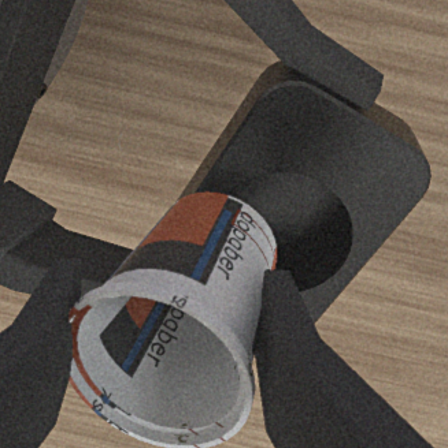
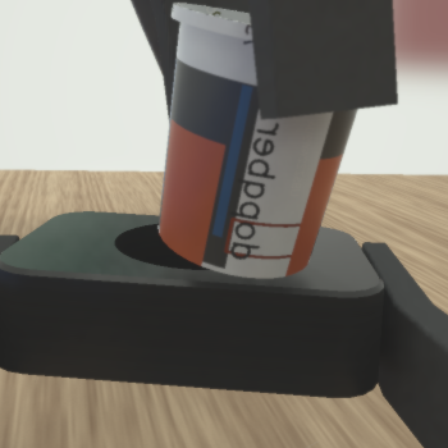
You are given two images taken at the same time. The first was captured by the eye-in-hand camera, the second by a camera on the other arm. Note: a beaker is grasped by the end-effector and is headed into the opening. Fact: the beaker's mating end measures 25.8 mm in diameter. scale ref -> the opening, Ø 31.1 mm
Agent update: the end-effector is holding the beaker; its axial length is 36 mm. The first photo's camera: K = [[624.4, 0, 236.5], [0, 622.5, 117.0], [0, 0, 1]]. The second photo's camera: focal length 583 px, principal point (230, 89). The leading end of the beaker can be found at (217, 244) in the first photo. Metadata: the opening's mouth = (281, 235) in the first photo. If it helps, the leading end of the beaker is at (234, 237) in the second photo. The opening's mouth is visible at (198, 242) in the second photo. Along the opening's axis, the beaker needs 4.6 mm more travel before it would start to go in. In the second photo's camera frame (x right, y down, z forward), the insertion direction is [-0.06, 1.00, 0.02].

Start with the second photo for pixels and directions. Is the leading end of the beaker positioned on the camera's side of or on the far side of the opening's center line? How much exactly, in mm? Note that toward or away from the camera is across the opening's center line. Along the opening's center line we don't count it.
camera's side, 12 mm
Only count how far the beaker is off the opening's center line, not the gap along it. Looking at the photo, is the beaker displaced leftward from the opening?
No
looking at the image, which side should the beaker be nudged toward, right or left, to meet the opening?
left
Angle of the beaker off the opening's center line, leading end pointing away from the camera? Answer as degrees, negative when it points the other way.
9
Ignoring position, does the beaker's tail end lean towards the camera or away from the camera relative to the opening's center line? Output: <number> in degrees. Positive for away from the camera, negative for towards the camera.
-9
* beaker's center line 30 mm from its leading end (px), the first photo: (166, 346)
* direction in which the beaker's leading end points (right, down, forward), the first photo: [0.27, -0.40, 0.88]
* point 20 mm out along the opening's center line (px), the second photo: (204, 136)
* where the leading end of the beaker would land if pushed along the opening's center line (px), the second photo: (232, 265)
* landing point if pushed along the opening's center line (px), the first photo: (219, 232)
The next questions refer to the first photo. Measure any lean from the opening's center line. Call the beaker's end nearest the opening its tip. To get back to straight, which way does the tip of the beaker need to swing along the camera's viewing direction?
Away from the camera
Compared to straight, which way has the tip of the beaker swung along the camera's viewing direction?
Toward the camera
